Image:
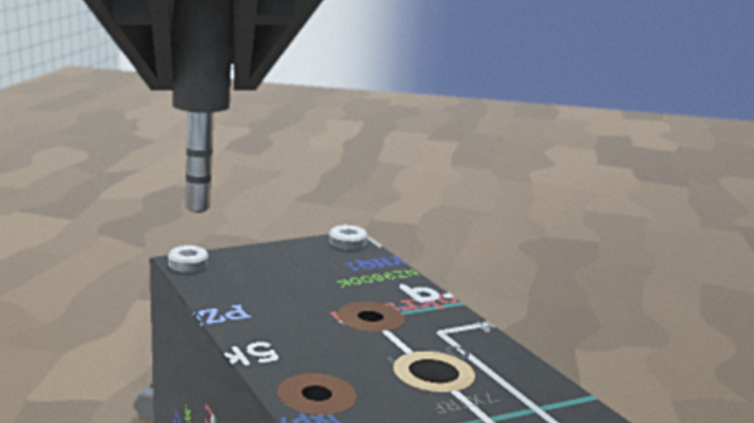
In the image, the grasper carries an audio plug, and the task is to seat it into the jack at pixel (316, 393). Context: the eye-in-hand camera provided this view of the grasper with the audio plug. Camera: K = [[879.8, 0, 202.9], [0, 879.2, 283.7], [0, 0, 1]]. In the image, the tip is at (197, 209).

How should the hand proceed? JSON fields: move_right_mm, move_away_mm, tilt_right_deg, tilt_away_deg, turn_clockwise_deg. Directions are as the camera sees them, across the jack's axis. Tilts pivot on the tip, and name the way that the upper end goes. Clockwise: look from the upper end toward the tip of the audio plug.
{"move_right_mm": 16.3, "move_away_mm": -12.6, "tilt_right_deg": -2, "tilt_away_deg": 0, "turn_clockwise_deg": 0}

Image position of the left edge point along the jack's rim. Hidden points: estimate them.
(301, 392)

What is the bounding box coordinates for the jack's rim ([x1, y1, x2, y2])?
[301, 385, 332, 401]

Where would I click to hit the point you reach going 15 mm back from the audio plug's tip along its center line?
(201, 98)

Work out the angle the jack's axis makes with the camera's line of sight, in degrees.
58.6

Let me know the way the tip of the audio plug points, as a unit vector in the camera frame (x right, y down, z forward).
[-0.04, 0.91, 0.42]

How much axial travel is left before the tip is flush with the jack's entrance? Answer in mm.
20.2 mm

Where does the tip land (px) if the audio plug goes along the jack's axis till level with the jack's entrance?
(197, 342)

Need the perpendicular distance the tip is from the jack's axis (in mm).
20.7
